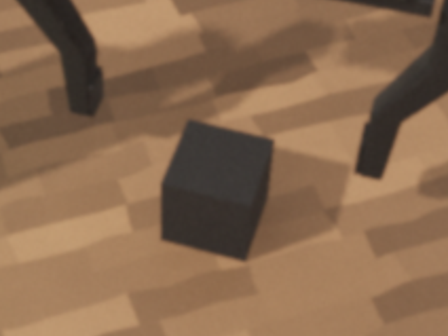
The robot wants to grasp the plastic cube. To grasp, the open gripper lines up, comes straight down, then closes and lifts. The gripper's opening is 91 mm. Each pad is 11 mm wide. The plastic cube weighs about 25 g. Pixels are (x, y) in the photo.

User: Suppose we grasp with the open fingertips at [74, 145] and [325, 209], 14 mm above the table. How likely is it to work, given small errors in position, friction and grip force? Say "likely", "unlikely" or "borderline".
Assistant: likely
